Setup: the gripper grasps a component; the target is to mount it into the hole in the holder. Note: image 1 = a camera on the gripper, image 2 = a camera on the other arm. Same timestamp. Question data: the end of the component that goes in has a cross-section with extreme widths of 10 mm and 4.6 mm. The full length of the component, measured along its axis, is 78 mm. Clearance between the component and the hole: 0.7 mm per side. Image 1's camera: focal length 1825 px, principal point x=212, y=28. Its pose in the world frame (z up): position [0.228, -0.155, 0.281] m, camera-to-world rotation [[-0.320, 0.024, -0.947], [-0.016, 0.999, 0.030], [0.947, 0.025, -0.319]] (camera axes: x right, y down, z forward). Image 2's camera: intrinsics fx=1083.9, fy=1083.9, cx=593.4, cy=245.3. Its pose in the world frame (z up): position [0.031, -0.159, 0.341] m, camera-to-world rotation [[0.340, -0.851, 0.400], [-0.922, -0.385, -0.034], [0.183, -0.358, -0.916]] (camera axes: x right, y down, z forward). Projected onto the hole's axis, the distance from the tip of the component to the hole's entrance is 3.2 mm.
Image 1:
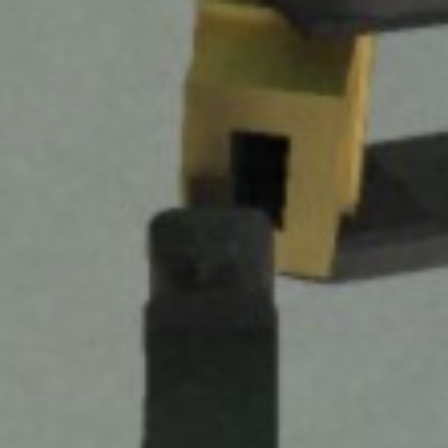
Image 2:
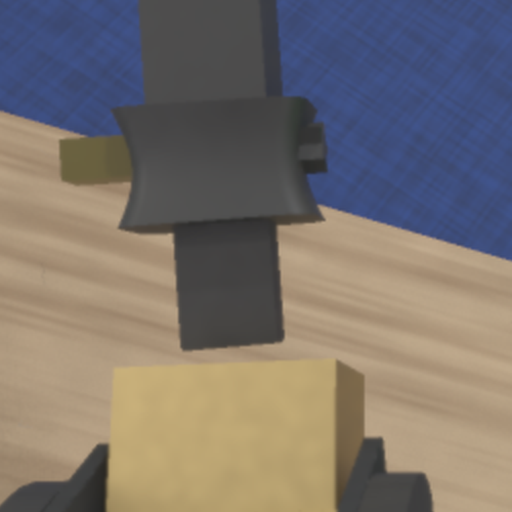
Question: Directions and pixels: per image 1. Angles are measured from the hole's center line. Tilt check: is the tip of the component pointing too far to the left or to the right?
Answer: left
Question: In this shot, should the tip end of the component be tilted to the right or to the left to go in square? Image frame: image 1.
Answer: It should be tilted to the right.
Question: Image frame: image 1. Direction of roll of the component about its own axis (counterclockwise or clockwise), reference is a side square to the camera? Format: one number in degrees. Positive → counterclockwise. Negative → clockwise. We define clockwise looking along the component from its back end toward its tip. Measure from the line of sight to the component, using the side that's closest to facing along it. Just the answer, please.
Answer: 1.4
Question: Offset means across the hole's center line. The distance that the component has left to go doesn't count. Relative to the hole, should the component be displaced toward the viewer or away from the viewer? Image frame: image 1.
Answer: Toward the viewer
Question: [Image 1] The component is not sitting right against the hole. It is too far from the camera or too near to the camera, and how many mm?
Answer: Too far from the camera, by 3.4 mm.
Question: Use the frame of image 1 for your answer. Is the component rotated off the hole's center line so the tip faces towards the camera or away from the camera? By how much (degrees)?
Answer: Towards, 0.8°
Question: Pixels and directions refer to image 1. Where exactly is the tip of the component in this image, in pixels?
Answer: x=212, y=215
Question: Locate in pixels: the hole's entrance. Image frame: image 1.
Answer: x=257, y=180
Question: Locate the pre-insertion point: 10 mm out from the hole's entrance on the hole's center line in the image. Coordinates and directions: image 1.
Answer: x=243, y=233
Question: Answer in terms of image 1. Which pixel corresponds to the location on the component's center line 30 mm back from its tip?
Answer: x=212, y=415
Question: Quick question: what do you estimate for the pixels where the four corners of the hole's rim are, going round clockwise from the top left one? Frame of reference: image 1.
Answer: x=231, y=128, x=290, y=135, x=283, y=231, x=225, y=224
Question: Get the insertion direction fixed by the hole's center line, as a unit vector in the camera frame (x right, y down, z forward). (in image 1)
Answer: [0.16, -0.43, 0.89]
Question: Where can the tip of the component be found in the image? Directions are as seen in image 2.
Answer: x=234, y=346
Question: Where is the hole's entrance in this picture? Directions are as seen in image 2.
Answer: x=248, y=371
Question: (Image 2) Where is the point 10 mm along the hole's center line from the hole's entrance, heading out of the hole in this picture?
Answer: x=250, y=277
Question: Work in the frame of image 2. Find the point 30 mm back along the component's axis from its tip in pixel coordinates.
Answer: x=215, y=72
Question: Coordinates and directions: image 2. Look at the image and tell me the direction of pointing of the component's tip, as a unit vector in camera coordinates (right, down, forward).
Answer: [0.09, 0.99, -0.05]
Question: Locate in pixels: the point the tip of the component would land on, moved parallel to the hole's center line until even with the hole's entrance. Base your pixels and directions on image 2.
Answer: x=233, y=376
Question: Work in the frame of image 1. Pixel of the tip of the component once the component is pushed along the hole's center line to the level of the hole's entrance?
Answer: x=217, y=198
